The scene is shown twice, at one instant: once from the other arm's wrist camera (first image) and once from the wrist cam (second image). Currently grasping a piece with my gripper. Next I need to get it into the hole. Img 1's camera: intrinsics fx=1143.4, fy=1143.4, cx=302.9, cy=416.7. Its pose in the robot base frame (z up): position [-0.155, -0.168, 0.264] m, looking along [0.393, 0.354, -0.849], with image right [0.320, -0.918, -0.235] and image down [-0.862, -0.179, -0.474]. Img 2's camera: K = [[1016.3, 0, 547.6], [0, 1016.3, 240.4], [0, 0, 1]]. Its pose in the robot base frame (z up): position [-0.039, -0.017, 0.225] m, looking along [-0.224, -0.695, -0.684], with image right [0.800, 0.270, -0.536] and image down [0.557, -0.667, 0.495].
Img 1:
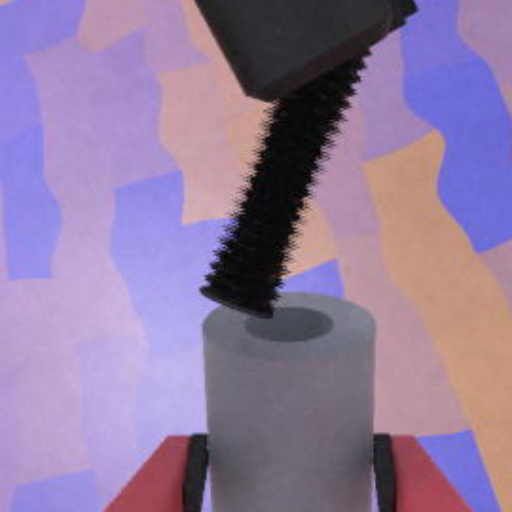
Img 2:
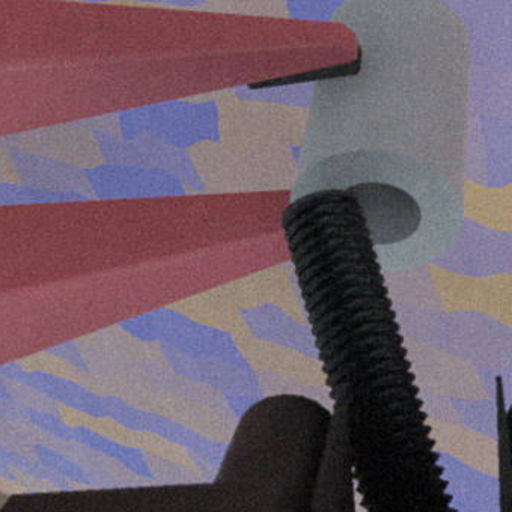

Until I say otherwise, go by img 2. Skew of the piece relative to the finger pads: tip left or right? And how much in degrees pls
Left, 16°
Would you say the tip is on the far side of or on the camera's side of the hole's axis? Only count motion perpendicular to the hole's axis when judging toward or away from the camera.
Camera's side
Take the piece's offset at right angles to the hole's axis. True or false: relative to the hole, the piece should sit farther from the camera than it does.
True
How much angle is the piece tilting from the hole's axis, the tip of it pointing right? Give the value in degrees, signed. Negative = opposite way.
-23
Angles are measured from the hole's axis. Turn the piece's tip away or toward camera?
away
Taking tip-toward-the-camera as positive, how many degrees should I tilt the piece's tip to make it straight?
-15 degrees
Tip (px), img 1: [235, 305]
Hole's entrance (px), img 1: [289, 324]
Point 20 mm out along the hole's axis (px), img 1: [286, 169]
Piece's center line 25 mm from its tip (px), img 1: [308, 107]
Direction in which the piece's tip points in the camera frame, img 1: [-0.35, 0.92, 0.18]
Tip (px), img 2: [320, 209]
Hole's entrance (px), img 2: [377, 214]
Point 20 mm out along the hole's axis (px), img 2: [361, 336]
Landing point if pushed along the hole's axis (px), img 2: [324, 183]
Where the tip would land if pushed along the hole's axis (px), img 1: [236, 340]
